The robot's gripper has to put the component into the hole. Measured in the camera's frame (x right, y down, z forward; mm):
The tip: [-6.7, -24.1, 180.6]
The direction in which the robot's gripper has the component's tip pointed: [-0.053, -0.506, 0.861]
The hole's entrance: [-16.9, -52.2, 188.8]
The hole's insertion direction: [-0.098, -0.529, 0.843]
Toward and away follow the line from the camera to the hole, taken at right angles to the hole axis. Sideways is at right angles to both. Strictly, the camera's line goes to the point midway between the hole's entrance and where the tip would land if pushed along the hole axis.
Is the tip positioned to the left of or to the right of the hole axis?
Right
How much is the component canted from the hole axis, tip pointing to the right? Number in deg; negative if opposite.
2
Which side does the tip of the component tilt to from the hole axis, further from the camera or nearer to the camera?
Further
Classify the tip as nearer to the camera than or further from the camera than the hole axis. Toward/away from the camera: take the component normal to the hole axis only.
Further
